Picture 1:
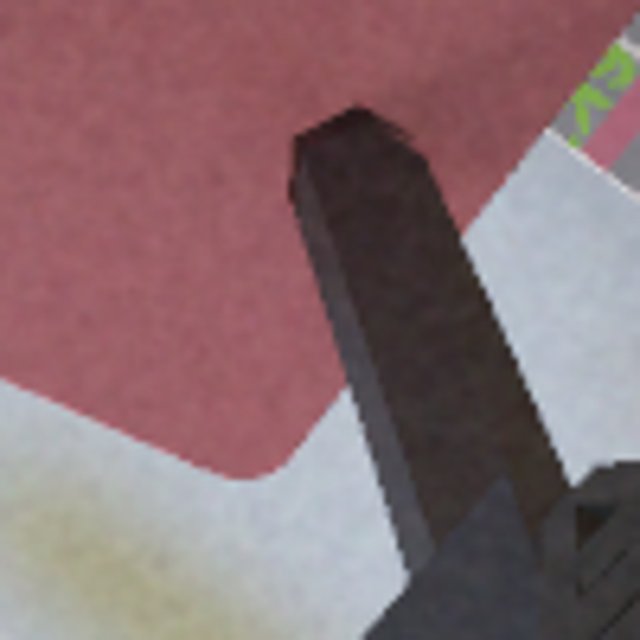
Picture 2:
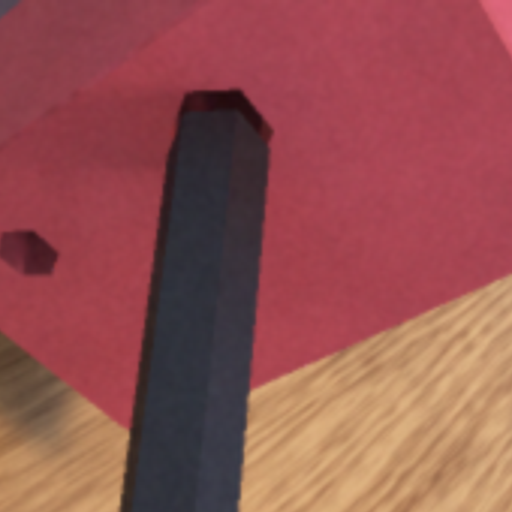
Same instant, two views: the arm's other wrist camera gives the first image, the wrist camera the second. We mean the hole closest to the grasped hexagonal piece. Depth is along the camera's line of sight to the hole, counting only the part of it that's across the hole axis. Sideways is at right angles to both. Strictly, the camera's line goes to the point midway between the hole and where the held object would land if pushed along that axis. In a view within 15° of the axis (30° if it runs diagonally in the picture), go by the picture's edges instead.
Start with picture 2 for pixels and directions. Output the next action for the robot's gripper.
It's lined up and straight, so push it straight in.
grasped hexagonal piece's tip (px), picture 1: (358, 183)
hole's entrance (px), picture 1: (351, 169)
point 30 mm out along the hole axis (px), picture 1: (446, 373)
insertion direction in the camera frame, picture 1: [-0.17, -0.67, 0.73]
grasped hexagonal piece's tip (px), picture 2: (218, 150)
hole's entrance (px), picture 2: (221, 132)
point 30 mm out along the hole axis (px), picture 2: (185, 354)
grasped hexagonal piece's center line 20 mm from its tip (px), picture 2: (202, 296)
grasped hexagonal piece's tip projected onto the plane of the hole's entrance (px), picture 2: (221, 132)
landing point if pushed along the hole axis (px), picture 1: (351, 169)
